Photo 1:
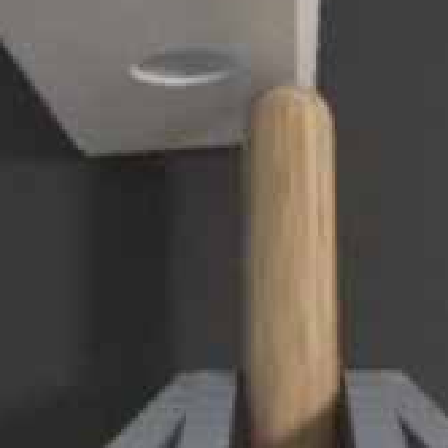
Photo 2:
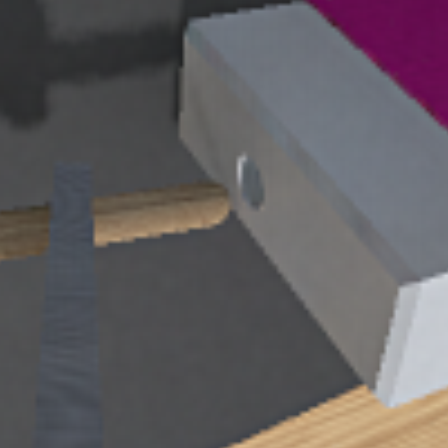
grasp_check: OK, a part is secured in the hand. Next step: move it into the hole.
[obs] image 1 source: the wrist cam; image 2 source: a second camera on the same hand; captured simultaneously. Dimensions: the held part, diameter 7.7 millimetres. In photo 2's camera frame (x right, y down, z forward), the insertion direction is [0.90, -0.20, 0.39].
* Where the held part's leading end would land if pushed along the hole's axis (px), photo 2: (229, 199)
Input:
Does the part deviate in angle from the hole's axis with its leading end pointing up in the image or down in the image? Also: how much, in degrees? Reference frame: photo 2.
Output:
4 degrees down
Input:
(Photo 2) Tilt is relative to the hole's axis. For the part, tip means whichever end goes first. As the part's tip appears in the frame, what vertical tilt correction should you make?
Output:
Tip tilted up
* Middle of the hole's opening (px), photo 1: (186, 67)
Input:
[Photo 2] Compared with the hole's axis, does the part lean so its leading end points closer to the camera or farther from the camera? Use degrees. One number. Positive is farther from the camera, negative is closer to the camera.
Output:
1
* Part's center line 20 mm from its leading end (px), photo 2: (118, 217)
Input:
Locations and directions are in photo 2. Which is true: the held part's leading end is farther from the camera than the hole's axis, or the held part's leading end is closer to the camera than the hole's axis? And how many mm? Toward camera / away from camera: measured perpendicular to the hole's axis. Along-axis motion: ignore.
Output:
10 mm farther
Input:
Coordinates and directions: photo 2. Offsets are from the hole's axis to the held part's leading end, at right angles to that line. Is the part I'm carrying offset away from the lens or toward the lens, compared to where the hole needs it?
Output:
It's offset away from the lens.
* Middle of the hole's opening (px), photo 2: (250, 183)
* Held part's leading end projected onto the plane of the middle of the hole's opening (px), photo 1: (287, 82)
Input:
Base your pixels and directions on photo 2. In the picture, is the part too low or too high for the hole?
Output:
It's too low in the picture.
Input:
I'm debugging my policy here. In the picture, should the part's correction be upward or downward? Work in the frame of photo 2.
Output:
Upward
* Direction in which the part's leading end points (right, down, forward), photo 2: [0.91, -0.12, 0.40]
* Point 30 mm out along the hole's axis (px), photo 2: (75, 225)
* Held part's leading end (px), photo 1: (287, 84)
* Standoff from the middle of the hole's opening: 0 mm
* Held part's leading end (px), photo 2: (228, 199)
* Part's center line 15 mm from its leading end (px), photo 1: (289, 256)
